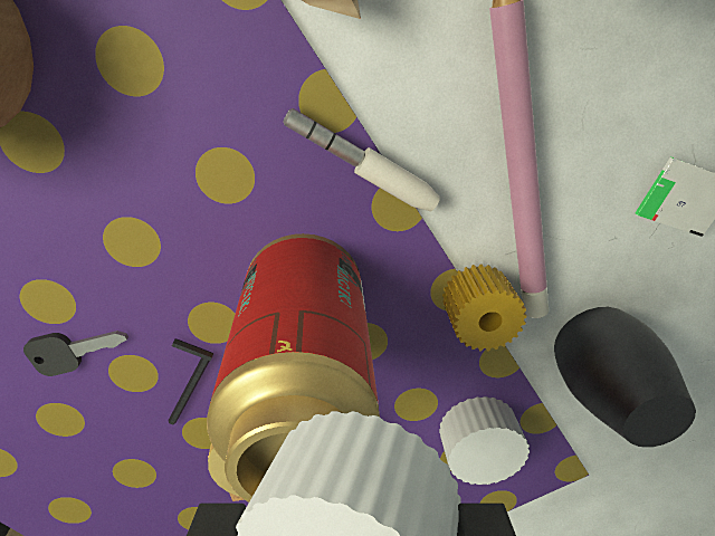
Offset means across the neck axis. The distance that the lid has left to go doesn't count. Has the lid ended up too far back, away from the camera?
No
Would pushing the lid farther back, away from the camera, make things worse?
No
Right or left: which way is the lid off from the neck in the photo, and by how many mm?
Right, 16.7 mm
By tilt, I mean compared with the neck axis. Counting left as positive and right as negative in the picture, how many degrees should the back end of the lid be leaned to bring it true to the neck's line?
-20°
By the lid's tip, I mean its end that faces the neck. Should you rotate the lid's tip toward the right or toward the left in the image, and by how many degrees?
Toward the left, 20°
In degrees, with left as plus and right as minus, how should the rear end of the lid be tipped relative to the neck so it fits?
-20°
